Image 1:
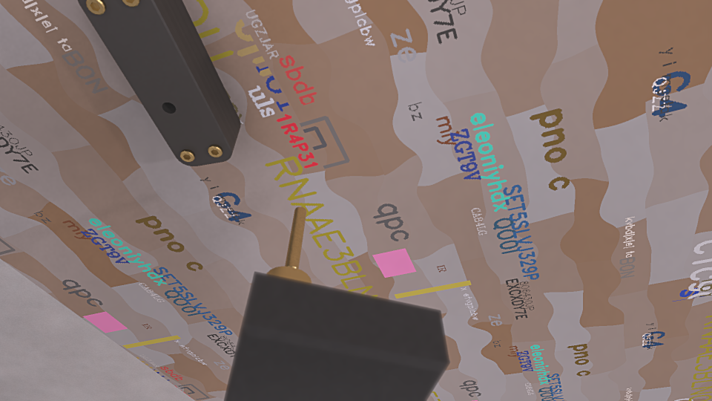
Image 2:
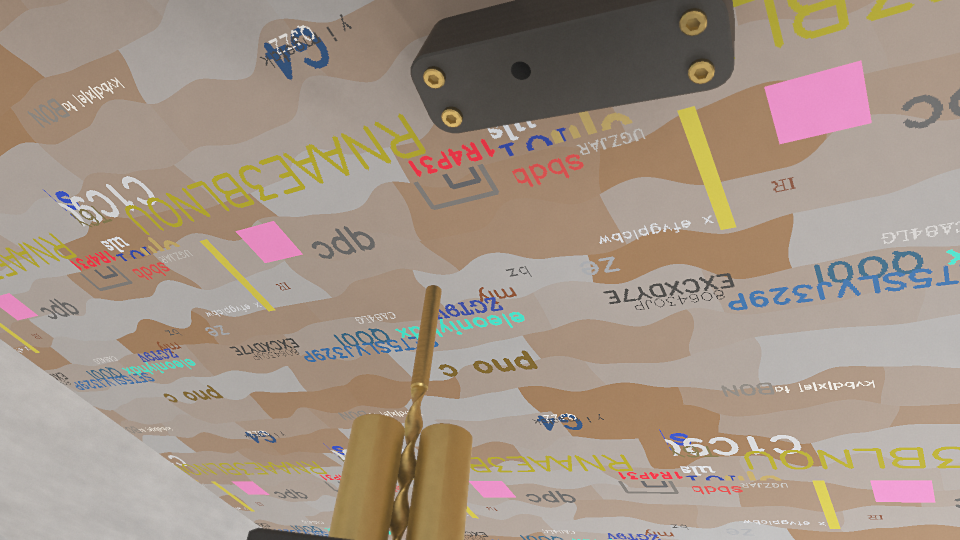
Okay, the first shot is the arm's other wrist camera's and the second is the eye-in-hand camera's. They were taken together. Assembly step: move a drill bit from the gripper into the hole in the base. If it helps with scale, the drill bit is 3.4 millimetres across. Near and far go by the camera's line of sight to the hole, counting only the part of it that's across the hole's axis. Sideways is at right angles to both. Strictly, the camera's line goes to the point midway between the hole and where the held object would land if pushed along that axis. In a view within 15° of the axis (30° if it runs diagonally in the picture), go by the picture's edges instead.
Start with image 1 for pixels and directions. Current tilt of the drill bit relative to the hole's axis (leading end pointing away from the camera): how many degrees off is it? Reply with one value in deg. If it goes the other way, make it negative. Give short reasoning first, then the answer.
Leading end at [300, 210]
20 mm back along its center line: [293, 258]
If it were straight, that would be at [292, 267]
The difference has a component of 8.7 px closer to the camera
At about 2.51 px/mm, that's 8.7 / 2.51 = 3.5 mm
Its rear end leans asin(3.5 / 20) = 10° that way, so its leading end points farther from the camera
Final answer: 10
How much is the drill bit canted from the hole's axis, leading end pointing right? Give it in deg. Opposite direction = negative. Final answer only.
2
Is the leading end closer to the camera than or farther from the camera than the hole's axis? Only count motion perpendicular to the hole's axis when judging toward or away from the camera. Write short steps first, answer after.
Image 1: leading end at [300, 210], hole at [169, 107]
Image 2: leading end at [434, 289], hole at [520, 70]
Let g be the gap along the axis, d the offset away from image 1's camera, and s the offset to the right in image 1
s ≈ 43.1 mm
In image 1 it looks 9.6 mm out along the axis: 0.65 g + 0.74 d - 0.16 s = 9.6
In image 2 it looks -0.3 mm across the axis (right is positive): -1.0 d + 0.04 s = -0.3
Solving: g = 23.1 mm, d = 2.0 mm
Final answer: Farther
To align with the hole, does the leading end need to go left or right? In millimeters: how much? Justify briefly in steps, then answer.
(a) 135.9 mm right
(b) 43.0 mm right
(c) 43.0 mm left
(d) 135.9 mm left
Leading end at [300, 210], hole at [169, 107]
Gap along the axis ≈ 23.0 mm
Pushed straight in, it lands at [308, 157]
Its miss has a component of 147.6 px right
Scale that way ≈ 3.43 px/mm
Offset = 147.6 / 3.43 = 43.0 mm
Final answer: c
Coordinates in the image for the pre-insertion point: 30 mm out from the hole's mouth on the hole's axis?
[134, 178]
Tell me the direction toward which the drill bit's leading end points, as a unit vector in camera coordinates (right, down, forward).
[0.00, -0.58, 0.81]
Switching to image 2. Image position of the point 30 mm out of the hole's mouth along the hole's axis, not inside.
[482, 169]
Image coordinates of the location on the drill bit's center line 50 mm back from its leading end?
[400, 516]
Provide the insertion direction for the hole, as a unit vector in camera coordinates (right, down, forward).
[0.25, -0.72, 0.65]
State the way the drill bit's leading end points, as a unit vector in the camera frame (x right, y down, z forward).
[0.07, -0.74, 0.67]
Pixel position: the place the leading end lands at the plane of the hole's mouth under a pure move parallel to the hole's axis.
[462, 217]
